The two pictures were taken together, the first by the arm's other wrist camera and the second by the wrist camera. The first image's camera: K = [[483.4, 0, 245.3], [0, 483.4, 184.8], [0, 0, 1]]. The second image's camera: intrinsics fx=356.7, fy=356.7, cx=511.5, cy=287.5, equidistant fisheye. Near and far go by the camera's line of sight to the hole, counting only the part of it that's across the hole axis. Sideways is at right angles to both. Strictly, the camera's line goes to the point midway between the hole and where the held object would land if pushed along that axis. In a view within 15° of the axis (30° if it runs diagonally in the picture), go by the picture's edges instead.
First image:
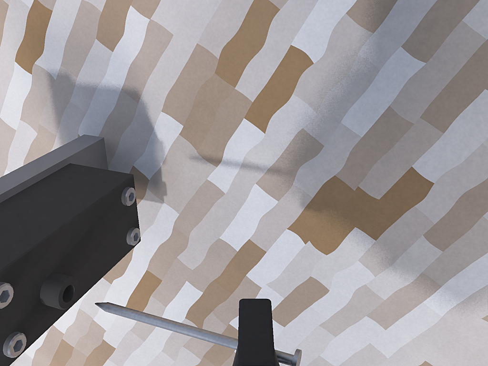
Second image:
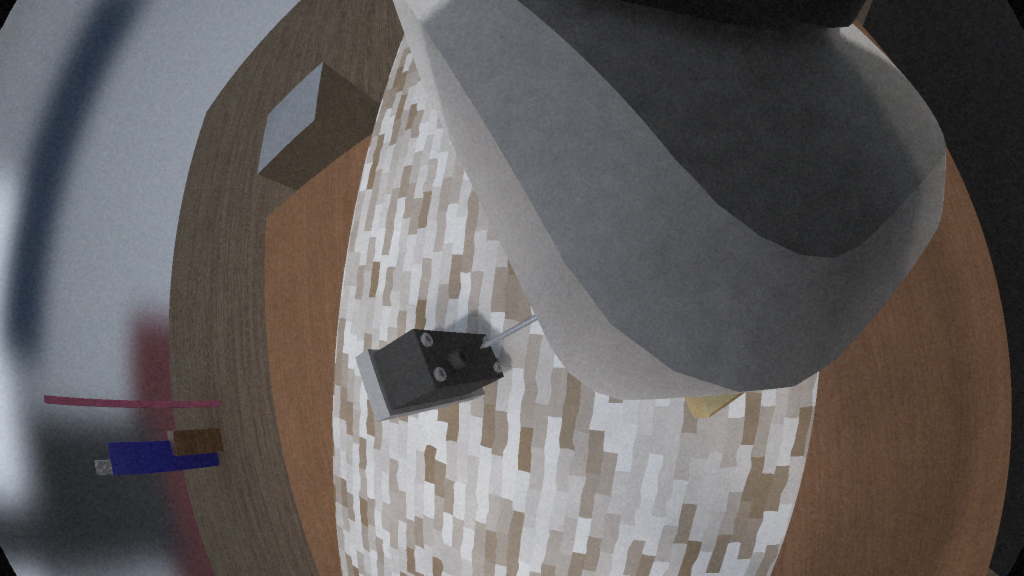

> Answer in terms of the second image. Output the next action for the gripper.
It's lined up and straight, so guide it straight in.
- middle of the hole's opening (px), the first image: (68, 293)
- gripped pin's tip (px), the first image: (95, 303)
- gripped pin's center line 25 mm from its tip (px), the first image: (178, 327)
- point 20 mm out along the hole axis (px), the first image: (132, 311)
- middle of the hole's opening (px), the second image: (463, 356)
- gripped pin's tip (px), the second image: (479, 348)
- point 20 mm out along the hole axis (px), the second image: (500, 336)
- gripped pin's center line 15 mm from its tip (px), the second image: (507, 332)
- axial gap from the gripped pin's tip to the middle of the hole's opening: 9 mm
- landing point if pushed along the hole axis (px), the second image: (463, 356)
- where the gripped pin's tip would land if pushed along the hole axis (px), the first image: (67, 295)
